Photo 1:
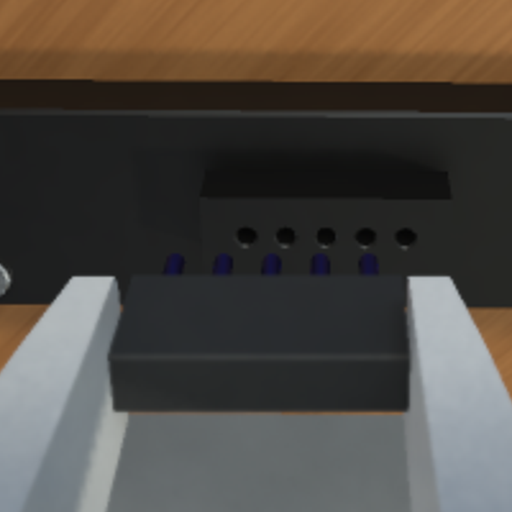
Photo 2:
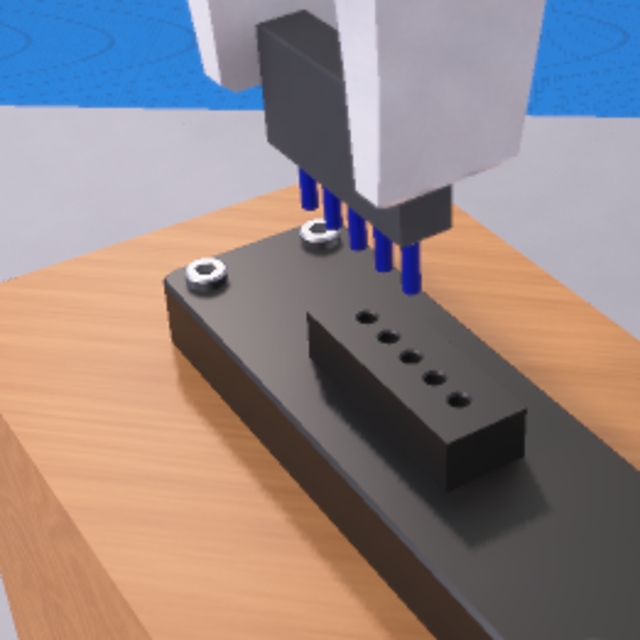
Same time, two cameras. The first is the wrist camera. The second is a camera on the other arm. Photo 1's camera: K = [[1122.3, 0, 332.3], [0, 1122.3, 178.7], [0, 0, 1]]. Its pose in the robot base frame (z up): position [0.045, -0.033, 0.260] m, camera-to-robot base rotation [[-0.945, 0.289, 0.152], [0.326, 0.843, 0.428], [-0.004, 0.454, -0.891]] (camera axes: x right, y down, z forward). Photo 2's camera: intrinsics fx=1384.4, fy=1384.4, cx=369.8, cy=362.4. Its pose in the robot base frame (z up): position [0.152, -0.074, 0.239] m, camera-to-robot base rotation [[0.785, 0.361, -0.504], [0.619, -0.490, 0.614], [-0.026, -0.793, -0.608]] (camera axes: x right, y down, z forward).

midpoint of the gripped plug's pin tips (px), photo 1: [272, 261]
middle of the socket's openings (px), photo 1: [325, 238]
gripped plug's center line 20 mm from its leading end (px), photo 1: [261, 373]
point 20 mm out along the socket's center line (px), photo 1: [324, 327]
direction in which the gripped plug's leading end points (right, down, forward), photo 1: [0.00, -0.44, 0.90]
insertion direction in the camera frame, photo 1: [0.00, -0.45, 0.89]
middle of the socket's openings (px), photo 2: [411, 356]
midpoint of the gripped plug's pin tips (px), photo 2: [358, 246]
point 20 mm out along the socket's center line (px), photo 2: [409, 217]
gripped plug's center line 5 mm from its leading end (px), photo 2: [356, 206]
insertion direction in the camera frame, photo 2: [0.03, 0.79, 0.61]
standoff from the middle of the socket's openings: 23 mm
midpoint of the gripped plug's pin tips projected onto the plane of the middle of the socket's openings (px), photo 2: [364, 409]
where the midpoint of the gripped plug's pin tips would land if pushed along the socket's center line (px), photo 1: [281, 165]
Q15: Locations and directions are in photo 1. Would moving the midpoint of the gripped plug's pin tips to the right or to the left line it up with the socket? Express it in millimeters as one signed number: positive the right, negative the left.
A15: 6
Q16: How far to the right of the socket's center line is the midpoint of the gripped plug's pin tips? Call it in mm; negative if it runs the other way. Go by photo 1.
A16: -6
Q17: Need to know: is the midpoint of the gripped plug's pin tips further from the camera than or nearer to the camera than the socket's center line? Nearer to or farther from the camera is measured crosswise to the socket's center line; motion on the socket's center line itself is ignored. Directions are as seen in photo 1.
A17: nearer
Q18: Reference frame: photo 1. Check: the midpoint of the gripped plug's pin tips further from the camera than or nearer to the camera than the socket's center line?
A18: nearer
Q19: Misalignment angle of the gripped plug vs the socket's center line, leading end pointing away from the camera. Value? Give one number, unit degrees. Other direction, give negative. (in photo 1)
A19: 1
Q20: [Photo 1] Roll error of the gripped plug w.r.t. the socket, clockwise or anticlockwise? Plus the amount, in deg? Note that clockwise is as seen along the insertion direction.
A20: 0 deg
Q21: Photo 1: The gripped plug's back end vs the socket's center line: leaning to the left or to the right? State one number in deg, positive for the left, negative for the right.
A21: 0
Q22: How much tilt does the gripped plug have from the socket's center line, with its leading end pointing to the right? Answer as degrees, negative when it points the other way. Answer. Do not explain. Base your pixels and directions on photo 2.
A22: 1
